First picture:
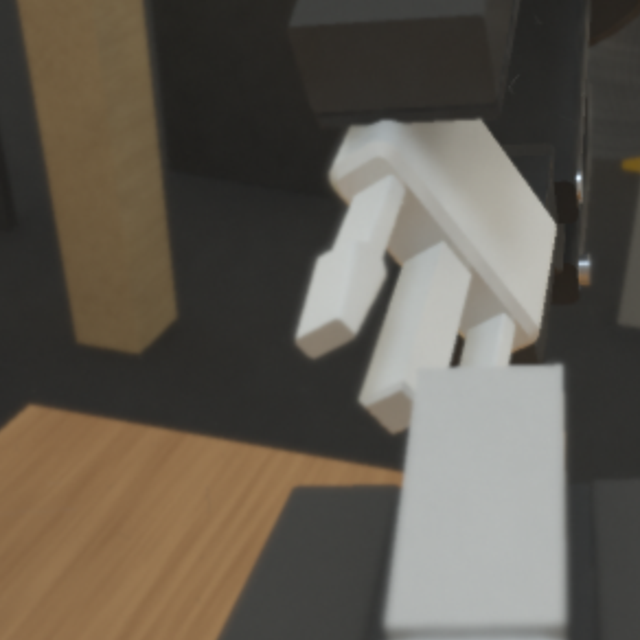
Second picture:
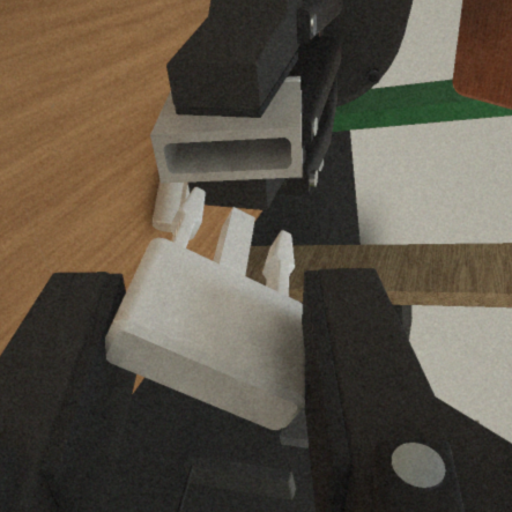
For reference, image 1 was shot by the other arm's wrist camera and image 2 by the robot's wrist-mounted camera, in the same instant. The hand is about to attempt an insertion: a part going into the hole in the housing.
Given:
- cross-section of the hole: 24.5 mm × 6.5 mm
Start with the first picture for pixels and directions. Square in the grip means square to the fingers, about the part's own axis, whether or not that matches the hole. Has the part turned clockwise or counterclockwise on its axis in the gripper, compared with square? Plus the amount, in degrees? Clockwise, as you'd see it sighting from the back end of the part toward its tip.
28° clockwise
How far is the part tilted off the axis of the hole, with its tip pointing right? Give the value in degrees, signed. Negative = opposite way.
-6
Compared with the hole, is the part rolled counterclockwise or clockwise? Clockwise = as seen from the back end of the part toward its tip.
Clockwise
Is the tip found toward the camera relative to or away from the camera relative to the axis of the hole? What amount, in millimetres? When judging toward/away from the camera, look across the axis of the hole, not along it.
0.3 mm toward
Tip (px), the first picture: (396, 411)
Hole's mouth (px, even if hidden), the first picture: (502, 496)
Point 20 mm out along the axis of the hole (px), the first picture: (509, 339)
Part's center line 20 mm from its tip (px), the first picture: (436, 274)
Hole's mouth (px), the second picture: (227, 156)
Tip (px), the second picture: (238, 221)
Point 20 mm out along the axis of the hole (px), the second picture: (215, 214)
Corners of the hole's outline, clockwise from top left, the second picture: (162, 143), (290, 137), (292, 168), (168, 174)
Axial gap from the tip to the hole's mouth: 8.4 mm
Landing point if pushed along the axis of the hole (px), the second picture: (242, 197)
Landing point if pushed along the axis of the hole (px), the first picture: (386, 483)
